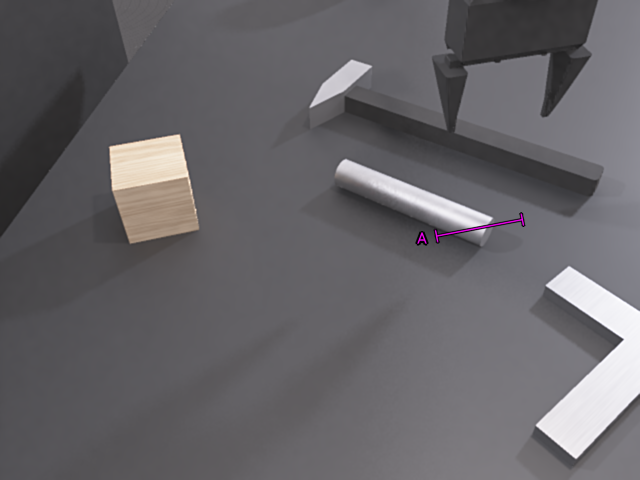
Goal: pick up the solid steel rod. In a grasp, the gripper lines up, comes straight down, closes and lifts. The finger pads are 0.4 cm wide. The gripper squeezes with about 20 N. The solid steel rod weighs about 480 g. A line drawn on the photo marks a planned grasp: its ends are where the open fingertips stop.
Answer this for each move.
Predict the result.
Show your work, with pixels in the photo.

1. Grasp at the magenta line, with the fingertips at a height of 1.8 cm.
Open fingertips: (436, 236) and (522, 219)
Way in: clear.
The fingers overlap it by 0.6 cm from their tips.
They meet a corner or a slope.
That's too steep for friction to hold.
Answer: It slips out as the fingers close.
